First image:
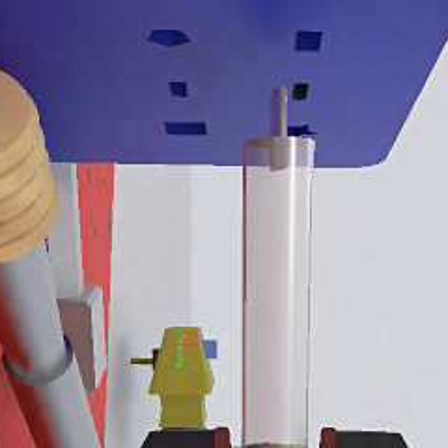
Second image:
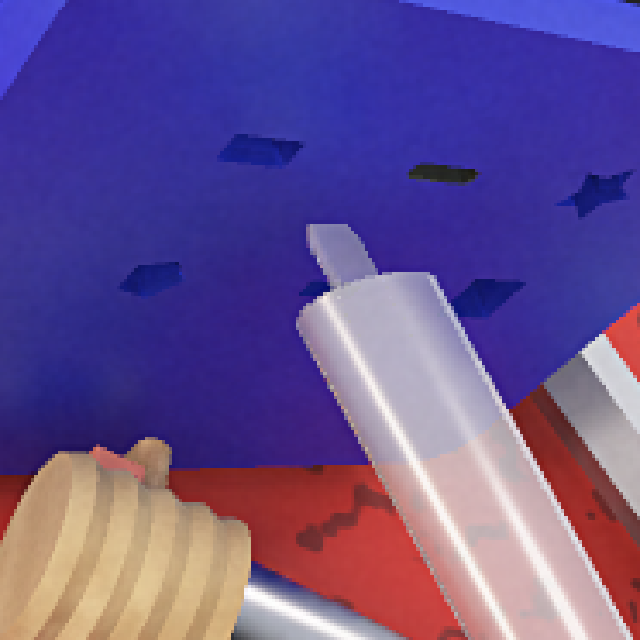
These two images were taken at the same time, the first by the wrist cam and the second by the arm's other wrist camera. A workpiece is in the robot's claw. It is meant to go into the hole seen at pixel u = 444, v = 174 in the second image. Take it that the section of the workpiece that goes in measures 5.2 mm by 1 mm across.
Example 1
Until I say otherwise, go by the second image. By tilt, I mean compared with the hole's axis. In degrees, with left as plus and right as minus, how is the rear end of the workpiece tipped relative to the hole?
-8°
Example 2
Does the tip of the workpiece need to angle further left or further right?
Further right
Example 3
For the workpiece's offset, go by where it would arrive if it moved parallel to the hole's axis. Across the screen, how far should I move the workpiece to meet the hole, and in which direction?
8.8 mm to the right
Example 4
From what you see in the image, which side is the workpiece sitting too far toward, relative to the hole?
The left
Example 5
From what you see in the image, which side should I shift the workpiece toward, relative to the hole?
The right
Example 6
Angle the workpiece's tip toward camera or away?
away
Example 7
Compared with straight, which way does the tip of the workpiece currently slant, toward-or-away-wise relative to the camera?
Toward the camera
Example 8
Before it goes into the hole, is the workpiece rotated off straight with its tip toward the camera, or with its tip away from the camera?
It's rotated with its tip toward the camera.
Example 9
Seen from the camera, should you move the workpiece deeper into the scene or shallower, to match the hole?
Deeper
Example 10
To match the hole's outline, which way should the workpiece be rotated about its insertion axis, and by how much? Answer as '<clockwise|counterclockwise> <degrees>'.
counterclockwise 11
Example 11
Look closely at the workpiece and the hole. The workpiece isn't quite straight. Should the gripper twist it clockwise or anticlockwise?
anticlockwise
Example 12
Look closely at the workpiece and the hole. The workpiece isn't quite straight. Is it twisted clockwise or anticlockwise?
clockwise
